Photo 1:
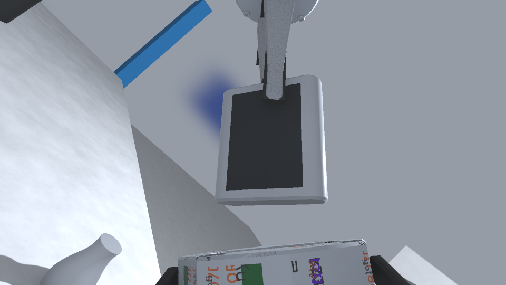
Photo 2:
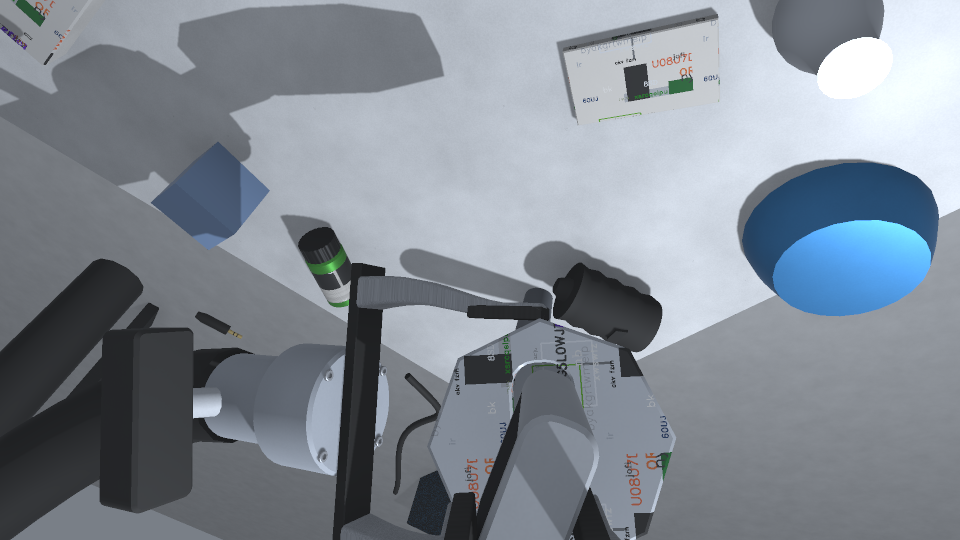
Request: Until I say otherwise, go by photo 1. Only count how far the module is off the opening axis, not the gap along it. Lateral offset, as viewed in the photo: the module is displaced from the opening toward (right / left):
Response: Left

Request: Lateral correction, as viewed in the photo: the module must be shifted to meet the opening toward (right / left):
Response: Right

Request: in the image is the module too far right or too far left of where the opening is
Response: too far left

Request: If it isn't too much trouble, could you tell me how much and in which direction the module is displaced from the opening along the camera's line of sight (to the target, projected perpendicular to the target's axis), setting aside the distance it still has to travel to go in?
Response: 6.0 mm toward the camera

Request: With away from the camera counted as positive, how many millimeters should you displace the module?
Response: 6.0 mm

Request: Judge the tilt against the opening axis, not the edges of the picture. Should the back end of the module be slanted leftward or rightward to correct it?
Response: It should be slanted leftward.

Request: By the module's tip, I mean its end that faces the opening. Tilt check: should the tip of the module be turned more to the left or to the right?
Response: right

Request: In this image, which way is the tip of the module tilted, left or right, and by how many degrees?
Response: Left, 7 degrees

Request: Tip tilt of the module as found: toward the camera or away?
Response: As found, the tip is tilted 2° toward the camera.

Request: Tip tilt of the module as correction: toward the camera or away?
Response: As correction, the tip should be tilted 2° away from the camera.

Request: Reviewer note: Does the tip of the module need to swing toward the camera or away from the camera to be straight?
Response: The tip needs to swing 2° away from the camera.
